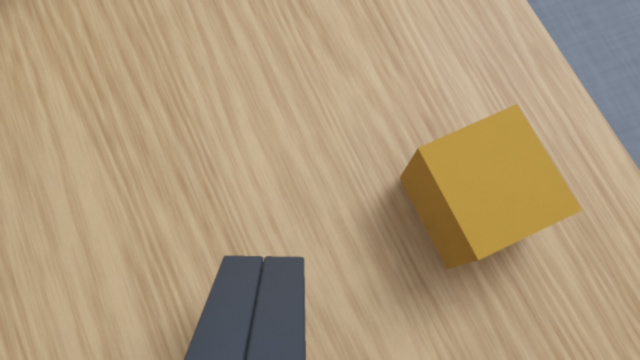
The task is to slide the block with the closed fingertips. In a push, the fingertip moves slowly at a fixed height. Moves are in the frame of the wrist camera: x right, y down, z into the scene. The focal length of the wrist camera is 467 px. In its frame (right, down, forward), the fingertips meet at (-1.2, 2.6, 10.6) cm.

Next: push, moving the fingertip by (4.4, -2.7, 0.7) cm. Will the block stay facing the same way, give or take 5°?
No.
